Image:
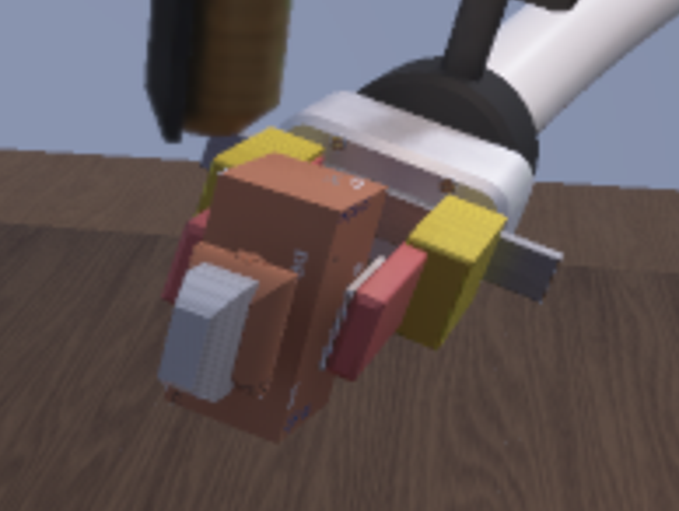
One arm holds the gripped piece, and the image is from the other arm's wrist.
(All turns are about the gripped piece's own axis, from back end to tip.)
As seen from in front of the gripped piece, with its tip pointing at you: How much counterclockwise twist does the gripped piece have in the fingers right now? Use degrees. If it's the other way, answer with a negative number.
5

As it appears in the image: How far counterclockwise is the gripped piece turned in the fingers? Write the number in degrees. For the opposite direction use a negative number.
5
